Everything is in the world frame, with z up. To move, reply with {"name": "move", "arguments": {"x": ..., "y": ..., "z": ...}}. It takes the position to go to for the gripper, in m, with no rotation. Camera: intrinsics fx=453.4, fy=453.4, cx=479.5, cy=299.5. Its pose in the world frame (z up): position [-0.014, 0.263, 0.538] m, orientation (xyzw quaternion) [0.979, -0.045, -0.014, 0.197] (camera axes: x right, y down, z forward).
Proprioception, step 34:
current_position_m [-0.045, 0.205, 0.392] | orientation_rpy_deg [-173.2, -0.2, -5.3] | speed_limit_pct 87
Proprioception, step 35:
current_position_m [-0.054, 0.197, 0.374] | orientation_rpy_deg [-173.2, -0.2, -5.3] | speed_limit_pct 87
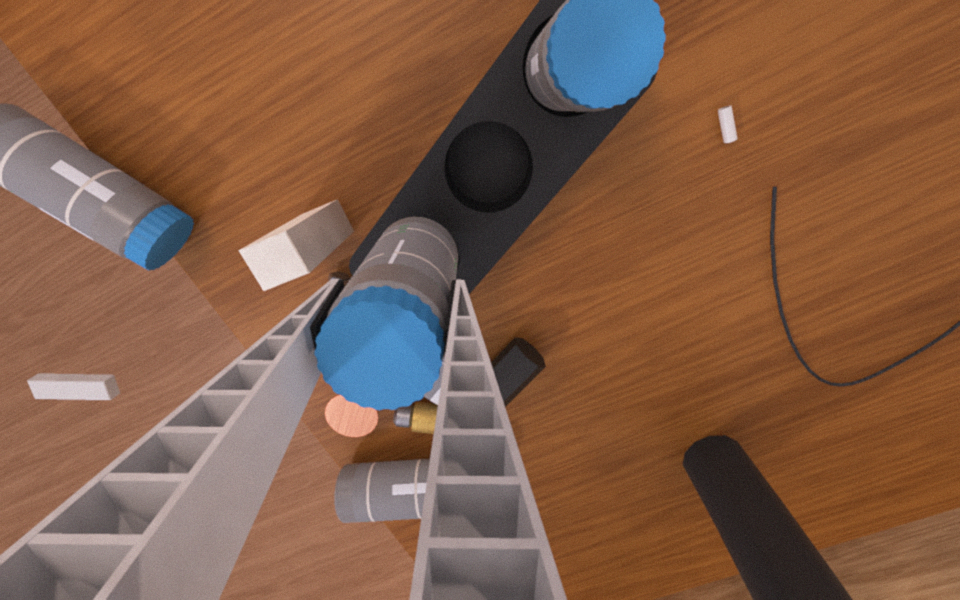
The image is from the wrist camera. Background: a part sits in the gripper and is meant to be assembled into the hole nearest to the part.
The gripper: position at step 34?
[-0.045, 0.205, 0.392]
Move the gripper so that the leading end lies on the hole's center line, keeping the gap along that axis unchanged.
{"name": "move", "arguments": {"x": -0.058, "y": 0.189, "z": 0.374}}
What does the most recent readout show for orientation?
[-173.2, -0.2, -5.3]
